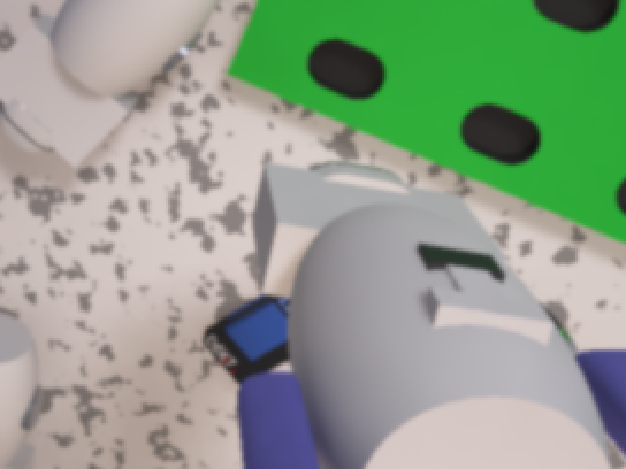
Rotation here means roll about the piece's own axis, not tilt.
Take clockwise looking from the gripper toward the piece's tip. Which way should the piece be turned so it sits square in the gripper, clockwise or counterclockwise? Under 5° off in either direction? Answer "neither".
counterclockwise

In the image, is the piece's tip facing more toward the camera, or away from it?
away

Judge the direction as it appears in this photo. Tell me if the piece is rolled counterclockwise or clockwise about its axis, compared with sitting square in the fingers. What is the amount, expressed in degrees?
14° clockwise

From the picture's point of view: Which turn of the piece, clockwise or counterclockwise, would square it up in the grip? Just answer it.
counterclockwise

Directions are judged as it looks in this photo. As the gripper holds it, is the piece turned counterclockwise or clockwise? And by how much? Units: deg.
14° clockwise
